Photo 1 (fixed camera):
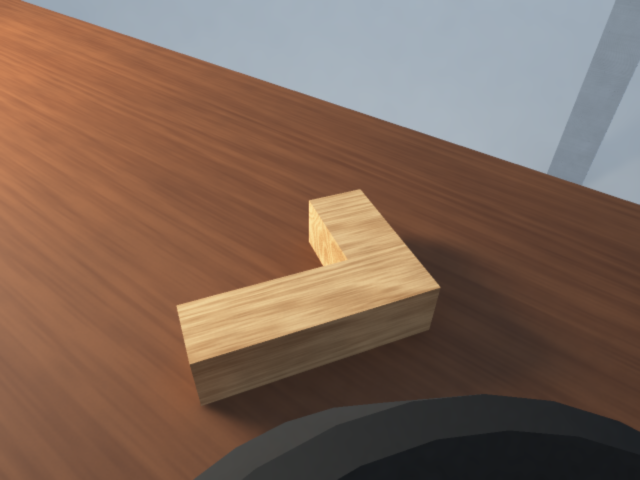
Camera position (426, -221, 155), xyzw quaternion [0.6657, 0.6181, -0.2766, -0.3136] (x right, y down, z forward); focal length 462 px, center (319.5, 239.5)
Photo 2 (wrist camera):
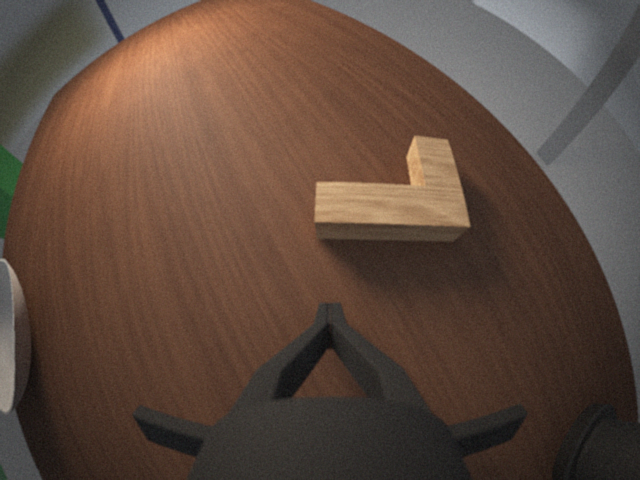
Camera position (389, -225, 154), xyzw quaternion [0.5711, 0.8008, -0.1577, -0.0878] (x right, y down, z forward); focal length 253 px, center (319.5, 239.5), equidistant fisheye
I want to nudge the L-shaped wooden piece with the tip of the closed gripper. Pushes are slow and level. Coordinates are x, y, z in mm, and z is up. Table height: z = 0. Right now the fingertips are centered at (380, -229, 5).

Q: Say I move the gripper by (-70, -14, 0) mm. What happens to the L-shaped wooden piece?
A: It slides, and turns clockwise by about 25° (seen from above).

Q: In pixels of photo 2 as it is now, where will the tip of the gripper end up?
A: (343, 206)

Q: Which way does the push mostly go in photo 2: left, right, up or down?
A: up

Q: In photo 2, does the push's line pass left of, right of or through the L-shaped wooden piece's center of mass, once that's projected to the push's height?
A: Left of it
